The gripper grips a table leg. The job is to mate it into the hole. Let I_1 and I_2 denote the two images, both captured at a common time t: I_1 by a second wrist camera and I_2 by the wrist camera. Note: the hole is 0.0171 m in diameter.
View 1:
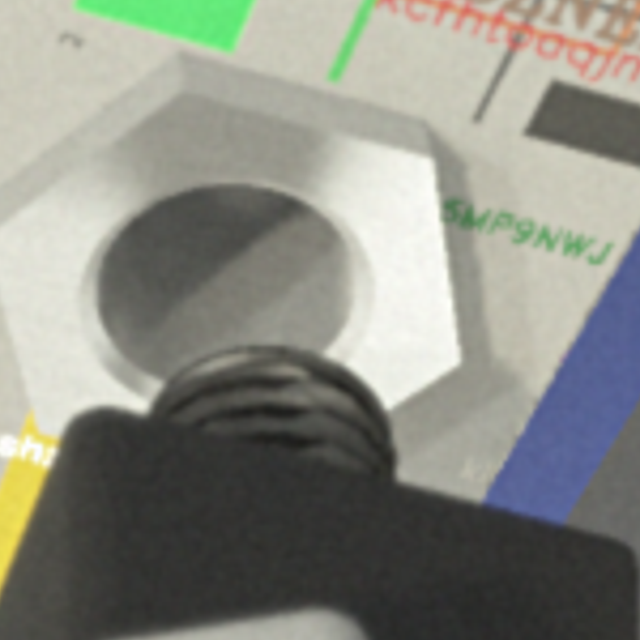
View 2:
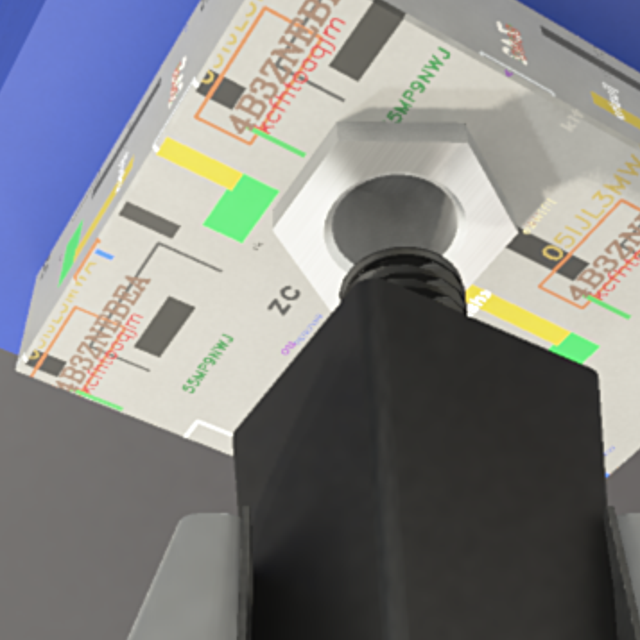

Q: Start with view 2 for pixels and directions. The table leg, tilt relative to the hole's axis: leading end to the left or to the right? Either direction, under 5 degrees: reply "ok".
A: ok

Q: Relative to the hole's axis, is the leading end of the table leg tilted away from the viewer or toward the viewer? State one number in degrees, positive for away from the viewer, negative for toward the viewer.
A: -3

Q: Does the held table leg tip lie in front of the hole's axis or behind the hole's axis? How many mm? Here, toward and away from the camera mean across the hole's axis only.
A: In front, 1.7 mm
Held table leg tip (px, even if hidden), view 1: x=265, y=439
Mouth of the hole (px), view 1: x=226, y=302
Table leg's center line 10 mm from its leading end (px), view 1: x=266, y=551
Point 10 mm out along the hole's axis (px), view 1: x=234, y=400
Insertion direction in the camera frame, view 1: [0.00, -0.69, 0.72]
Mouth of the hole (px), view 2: x=395, y=231
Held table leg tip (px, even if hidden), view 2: x=401, y=289
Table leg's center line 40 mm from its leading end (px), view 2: x=421, y=553
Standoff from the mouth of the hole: 14.2 mm
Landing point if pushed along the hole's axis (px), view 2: x=395, y=221
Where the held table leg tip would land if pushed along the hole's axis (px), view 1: x=252, y=297

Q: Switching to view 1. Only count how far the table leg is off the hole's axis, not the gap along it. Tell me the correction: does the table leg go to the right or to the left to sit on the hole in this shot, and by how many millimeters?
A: To the left, 1.7 millimeters

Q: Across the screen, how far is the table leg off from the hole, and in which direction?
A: 1.7 mm to the right
